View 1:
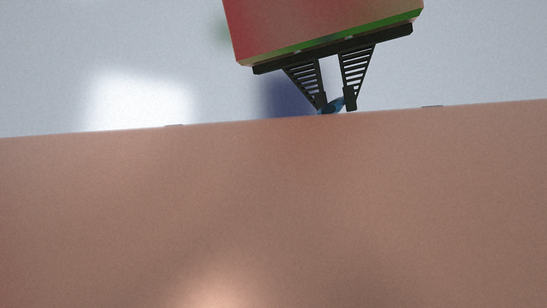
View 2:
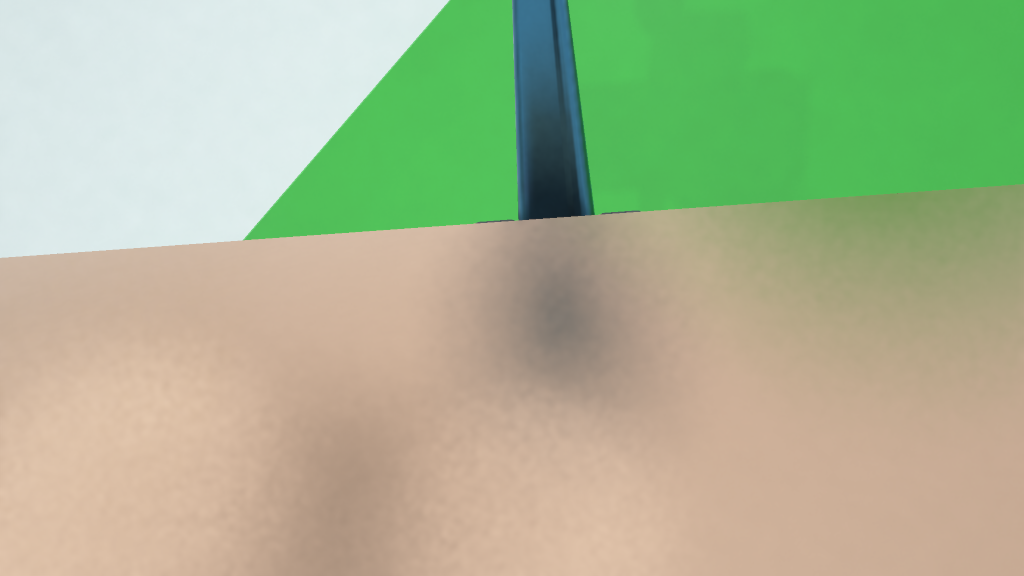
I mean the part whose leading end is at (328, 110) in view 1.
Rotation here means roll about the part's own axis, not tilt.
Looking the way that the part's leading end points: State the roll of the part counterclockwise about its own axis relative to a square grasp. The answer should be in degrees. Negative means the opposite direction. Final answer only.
-19.4
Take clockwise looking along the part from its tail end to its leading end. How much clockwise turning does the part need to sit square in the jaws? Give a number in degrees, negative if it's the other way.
-19.4
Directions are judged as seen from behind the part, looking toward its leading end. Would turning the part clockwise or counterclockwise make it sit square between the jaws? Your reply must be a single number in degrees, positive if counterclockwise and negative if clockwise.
19.4
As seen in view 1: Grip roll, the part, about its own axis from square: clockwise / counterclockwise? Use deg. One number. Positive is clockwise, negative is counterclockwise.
-19.4
